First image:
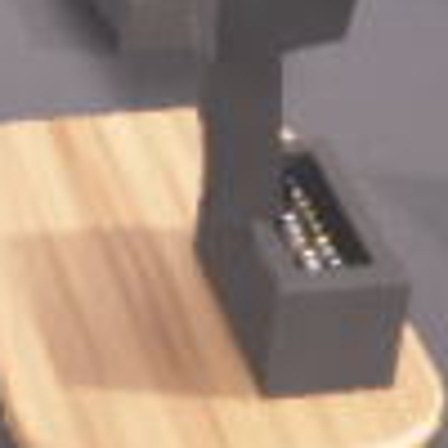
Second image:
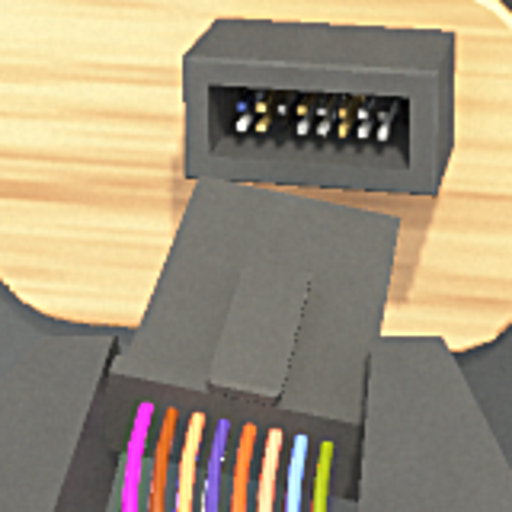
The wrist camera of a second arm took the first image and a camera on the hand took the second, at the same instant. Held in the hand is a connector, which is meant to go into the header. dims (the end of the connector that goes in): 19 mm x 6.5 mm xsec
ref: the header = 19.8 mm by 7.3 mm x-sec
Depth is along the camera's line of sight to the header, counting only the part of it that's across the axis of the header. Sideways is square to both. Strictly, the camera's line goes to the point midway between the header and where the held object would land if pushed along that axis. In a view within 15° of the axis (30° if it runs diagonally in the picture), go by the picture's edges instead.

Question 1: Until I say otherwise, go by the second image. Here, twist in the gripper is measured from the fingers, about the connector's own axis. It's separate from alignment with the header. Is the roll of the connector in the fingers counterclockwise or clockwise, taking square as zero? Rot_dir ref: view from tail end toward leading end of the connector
Clockwise

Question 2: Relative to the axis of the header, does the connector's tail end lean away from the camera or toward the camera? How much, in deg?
5° away

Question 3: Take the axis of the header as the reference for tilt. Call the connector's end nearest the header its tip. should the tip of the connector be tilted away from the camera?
yes

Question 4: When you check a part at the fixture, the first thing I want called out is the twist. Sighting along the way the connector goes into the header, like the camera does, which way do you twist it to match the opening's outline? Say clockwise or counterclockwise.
counterclockwise

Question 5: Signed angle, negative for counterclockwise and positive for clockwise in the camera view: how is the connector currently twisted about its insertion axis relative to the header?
11°

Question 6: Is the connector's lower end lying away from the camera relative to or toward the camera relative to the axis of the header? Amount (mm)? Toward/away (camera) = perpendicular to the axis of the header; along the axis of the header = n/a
6.1 mm away

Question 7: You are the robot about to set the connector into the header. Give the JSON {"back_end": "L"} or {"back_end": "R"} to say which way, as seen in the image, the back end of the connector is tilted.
{"back_end": "R"}

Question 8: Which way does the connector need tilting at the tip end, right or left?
Right
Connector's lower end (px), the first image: [238, 158]
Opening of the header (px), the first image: [304, 208]
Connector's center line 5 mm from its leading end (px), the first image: [237, 113]
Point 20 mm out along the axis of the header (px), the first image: [331, 14]
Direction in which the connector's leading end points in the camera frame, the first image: [0.11, 0.70, 0.70]
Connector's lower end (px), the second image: [294, 224]
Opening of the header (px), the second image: [308, 127]
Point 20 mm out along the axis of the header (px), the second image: [253, 218]
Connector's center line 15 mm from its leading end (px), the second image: [266, 326]
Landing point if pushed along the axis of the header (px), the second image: [309, 196]
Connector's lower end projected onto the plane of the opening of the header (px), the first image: [231, 215]

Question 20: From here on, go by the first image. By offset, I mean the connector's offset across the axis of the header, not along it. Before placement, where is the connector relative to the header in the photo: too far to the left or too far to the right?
It's too far to the left.
